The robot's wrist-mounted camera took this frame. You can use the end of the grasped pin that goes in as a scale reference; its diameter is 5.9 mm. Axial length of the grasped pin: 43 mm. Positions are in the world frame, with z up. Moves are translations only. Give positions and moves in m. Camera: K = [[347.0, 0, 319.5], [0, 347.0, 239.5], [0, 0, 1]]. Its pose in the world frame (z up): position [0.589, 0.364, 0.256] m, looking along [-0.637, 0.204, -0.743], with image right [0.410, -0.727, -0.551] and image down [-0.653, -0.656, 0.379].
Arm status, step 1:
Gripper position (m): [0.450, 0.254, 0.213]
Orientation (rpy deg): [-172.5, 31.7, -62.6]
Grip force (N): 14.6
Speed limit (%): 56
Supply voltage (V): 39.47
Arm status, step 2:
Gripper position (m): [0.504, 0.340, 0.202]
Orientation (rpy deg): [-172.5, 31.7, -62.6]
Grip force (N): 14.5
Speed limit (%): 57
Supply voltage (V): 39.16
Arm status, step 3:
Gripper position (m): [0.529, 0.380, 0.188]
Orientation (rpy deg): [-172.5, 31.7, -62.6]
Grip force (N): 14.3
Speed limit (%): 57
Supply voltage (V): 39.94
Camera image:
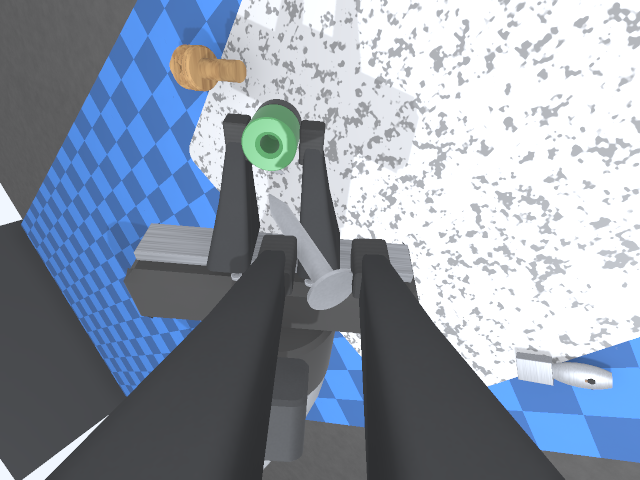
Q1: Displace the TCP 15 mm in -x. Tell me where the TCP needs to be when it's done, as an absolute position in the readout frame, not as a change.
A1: [0.514, 0.380, 0.188]

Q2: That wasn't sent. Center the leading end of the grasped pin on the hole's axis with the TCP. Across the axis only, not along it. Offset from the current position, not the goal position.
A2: [0.010, 0.006, 0.002]

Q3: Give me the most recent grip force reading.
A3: 14.3 N
